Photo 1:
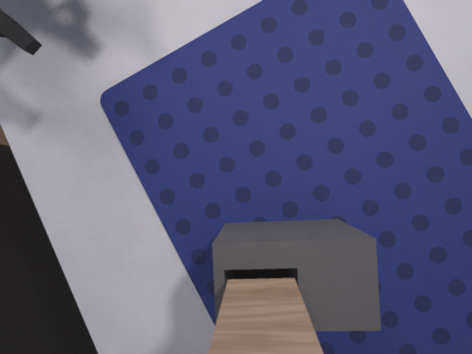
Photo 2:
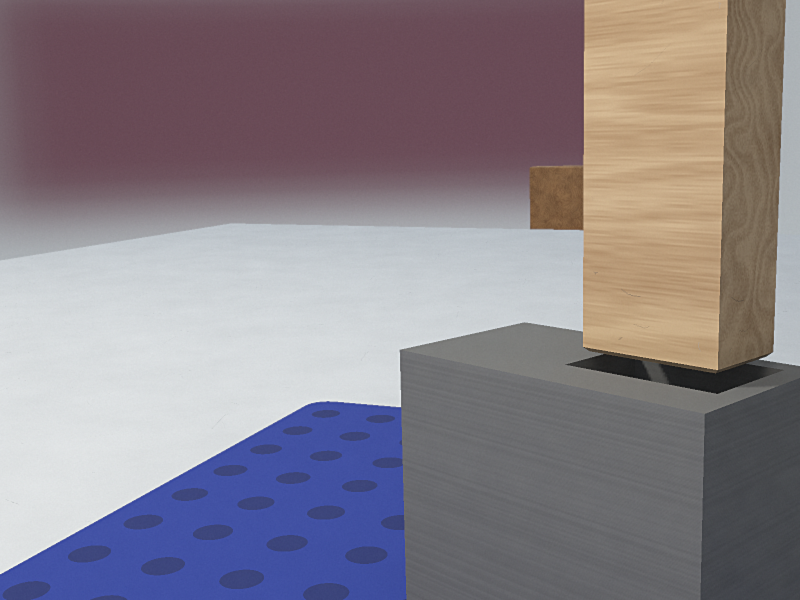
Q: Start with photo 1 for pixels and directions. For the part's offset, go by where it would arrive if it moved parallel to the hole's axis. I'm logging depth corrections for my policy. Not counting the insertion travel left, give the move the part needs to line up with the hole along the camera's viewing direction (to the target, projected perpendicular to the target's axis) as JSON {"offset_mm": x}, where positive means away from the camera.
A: {"offset_mm": -1.8}
